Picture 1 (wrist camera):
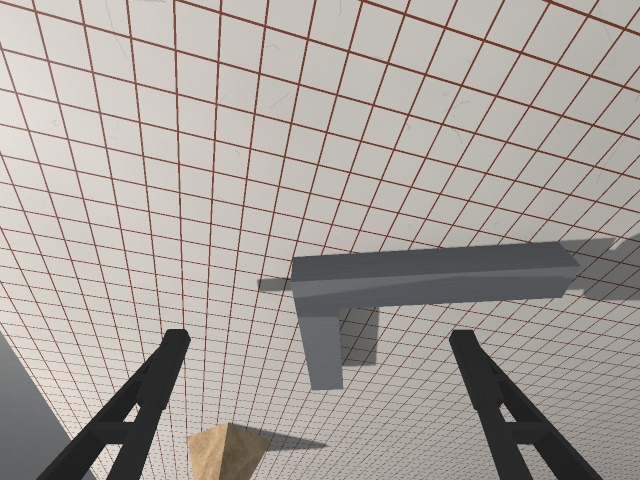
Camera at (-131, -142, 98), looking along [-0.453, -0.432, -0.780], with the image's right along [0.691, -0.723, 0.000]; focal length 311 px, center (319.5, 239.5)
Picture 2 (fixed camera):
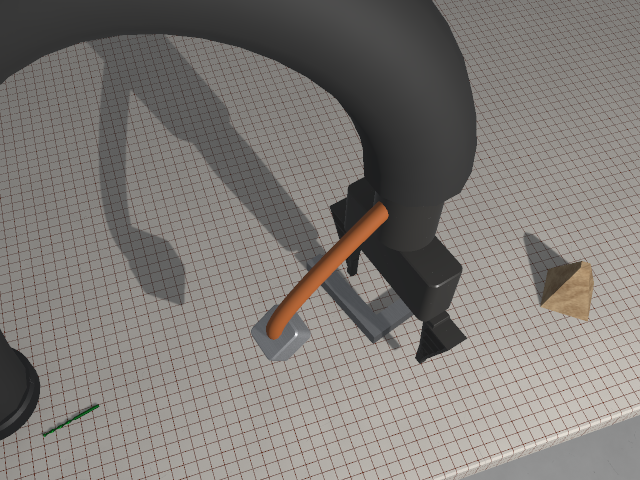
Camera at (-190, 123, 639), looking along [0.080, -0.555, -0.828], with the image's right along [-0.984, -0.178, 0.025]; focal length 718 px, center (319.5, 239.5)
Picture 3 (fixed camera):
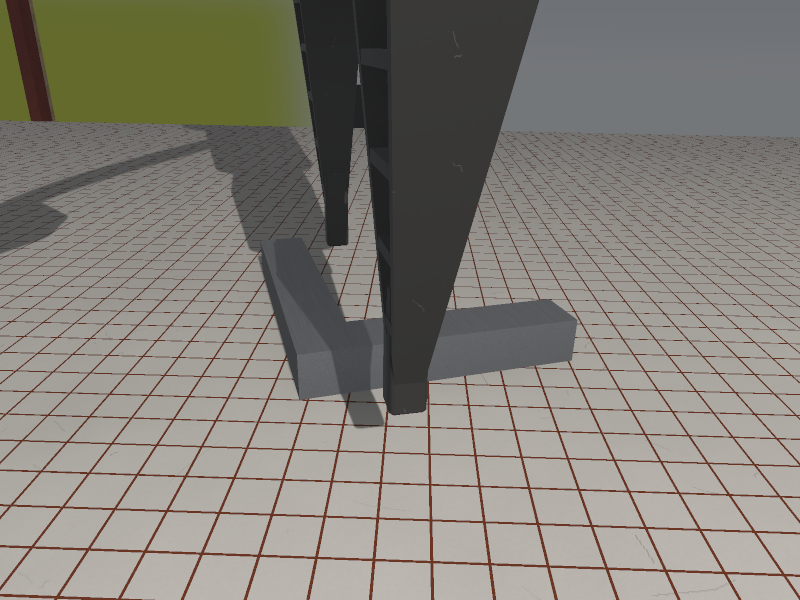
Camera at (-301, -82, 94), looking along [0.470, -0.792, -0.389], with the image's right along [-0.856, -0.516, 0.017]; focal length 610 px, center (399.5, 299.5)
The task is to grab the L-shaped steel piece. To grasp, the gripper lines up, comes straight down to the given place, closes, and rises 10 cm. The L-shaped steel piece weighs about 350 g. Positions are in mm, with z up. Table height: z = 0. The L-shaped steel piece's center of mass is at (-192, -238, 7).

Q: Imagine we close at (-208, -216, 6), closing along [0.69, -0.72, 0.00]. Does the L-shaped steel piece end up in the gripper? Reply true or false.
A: true
